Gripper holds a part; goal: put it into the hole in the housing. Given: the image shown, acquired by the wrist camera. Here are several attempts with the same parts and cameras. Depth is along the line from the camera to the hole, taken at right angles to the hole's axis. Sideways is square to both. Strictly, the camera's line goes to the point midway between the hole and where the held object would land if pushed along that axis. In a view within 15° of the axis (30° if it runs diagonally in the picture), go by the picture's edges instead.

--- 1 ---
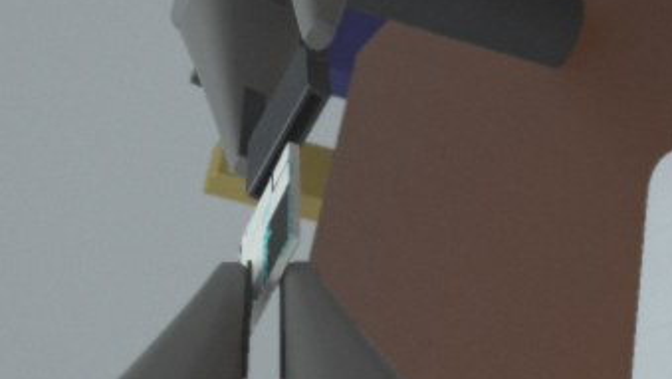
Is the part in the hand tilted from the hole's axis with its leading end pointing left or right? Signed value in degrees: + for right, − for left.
1
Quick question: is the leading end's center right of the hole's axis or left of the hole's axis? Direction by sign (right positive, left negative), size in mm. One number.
-3.6
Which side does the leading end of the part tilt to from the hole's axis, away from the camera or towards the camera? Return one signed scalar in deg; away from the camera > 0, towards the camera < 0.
0
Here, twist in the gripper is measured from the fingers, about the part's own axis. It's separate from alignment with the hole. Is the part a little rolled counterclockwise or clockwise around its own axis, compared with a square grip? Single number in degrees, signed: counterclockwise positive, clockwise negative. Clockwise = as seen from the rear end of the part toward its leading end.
-23
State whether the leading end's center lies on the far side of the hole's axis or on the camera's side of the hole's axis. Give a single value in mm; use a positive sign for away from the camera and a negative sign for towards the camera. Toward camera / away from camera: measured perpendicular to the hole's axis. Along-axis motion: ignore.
6.5
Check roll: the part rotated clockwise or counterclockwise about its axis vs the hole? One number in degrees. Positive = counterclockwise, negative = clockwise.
4
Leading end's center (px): (268, 194)
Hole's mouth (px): (287, 147)
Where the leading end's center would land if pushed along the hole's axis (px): (269, 176)
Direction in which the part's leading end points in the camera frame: [0.02, -0.53, 0.85]

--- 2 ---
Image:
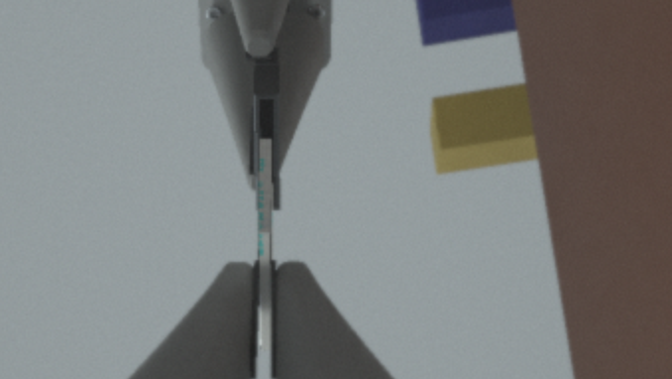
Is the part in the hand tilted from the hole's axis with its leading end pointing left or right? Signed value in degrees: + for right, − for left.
0
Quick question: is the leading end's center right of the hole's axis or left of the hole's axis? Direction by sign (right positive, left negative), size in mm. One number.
0.0
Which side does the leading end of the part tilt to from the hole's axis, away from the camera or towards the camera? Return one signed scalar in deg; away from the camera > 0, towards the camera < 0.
0
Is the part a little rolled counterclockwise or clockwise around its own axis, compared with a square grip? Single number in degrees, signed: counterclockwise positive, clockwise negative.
0
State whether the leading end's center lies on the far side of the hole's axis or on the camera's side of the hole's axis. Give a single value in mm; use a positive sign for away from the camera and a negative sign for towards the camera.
0.0
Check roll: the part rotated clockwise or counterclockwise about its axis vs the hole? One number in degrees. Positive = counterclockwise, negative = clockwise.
0
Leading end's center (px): (266, 194)
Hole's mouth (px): (267, 154)
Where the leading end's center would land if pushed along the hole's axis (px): (267, 154)
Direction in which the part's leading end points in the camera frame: [0.01, -0.53, 0.85]

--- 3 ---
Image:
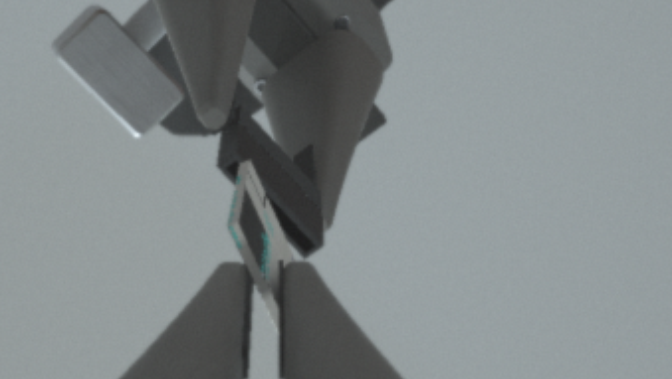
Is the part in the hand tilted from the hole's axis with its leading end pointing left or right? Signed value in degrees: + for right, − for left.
2
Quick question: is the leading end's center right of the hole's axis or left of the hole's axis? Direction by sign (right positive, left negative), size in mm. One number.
-0.3
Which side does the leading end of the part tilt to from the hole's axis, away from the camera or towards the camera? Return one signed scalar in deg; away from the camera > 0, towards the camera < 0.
8
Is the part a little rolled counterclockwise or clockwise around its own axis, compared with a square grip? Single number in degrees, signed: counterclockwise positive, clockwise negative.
22
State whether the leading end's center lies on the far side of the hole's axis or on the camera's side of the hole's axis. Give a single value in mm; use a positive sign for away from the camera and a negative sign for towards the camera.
-0.1
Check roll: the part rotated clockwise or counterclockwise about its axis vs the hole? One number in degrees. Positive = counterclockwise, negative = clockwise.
-16
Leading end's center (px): (269, 216)
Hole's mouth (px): (271, 208)
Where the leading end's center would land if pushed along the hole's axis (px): (270, 207)
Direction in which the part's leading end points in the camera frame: [0.04, -0.36, 0.93]

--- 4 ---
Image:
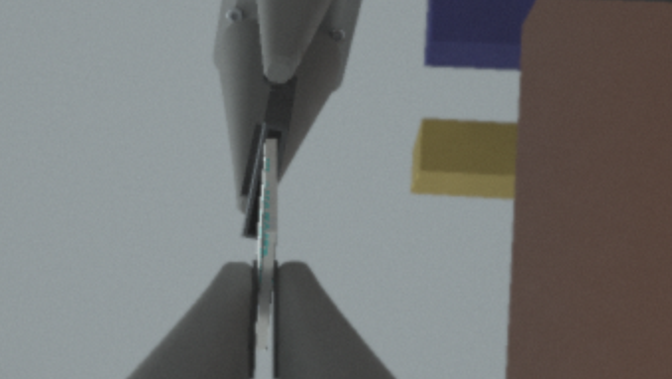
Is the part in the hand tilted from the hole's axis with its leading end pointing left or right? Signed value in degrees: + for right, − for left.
-5
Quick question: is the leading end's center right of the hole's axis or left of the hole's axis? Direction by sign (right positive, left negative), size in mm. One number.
0.8
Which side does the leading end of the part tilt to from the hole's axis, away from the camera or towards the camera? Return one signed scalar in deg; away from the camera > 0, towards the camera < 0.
1
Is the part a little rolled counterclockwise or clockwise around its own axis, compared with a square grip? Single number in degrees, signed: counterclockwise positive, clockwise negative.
-5
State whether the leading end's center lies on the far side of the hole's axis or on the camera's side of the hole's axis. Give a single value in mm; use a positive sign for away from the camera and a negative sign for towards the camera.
-2.1
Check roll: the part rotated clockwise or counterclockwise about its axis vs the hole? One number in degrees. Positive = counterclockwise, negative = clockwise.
6
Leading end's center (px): (266, 194)
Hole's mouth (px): (264, 184)
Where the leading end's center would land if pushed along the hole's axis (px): (270, 175)
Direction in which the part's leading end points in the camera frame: [0.01, -0.53, 0.85]

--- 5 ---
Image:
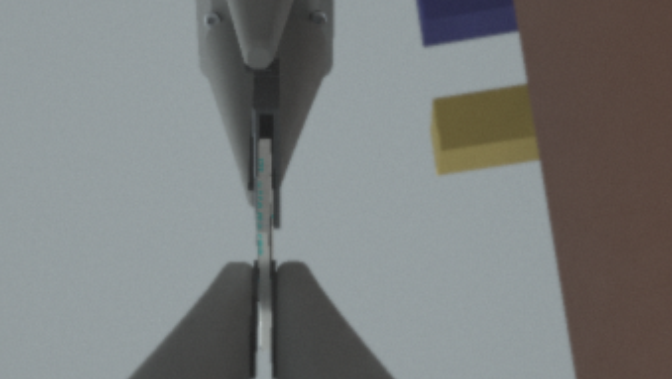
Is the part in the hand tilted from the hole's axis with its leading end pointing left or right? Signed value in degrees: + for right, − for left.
0
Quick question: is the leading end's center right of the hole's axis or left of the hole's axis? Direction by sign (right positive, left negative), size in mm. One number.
0.0
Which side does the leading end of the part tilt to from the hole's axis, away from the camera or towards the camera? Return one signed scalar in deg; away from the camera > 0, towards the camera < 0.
0
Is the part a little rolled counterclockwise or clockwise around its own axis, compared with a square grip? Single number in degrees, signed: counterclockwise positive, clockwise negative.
1
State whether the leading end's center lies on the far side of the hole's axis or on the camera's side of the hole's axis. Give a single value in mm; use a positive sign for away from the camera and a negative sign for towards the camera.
2.2
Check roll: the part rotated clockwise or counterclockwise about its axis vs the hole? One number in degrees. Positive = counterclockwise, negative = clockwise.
1
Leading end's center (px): (266, 194)
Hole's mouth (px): (267, 171)
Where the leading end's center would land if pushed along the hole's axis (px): (266, 181)
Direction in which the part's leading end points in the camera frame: [0.01, -0.53, 0.85]

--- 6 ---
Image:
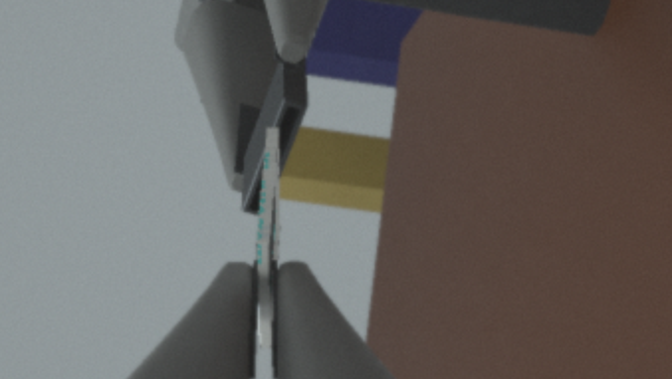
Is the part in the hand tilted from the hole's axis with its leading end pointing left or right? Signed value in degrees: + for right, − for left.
3
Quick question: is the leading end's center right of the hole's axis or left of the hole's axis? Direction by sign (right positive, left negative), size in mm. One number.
0.0
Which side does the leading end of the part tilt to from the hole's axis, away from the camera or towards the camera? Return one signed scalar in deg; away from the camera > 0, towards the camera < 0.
-8
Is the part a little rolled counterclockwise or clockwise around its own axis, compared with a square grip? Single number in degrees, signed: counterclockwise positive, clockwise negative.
0
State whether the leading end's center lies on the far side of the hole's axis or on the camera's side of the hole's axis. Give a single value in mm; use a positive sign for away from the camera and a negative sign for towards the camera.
-2.0
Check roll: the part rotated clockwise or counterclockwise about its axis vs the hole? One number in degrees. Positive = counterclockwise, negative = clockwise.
19
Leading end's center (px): (273, 180)
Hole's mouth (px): (273, 160)
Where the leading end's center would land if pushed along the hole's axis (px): (273, 151)
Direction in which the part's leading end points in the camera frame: [0.06, -0.63, 0.77]

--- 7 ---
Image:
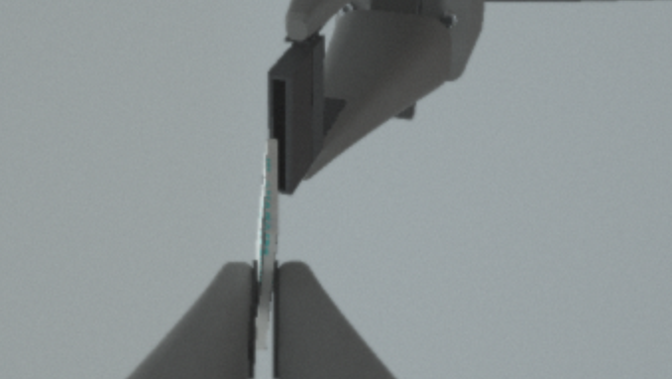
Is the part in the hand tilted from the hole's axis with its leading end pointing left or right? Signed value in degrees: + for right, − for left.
-17
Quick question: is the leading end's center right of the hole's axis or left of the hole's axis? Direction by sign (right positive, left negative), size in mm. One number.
4.7
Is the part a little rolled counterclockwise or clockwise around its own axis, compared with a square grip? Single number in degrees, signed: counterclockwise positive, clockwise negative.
-5
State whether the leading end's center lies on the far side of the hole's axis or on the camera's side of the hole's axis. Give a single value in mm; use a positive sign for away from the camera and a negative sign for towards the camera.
2.0
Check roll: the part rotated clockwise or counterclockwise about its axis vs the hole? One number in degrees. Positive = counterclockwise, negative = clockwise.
-5
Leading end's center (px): (266, 194)
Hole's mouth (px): (279, 136)
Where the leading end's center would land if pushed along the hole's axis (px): (293, 156)
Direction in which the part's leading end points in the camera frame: [0.01, -0.53, 0.85]

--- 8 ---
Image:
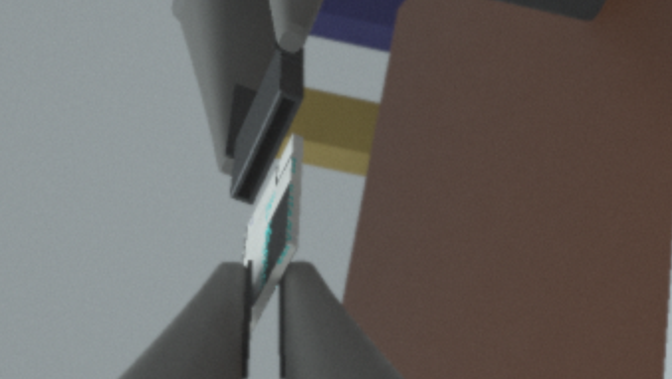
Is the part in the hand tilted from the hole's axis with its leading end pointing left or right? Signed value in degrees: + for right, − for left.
1
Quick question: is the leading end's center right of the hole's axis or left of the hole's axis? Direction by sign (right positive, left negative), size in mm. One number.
2.0
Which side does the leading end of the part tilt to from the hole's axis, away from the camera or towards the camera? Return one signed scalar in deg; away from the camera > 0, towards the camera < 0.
-3
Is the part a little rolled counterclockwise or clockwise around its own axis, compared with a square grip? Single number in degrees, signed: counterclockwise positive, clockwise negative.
-22
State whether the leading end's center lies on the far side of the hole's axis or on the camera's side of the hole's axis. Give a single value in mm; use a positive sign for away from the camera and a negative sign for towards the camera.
0.2
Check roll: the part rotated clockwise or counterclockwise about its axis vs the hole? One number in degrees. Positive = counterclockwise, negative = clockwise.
0
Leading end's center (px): (273, 184)
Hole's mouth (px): (265, 150)
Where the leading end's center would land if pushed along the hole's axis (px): (275, 151)
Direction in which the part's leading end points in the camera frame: [0.06, -0.61, 0.79]
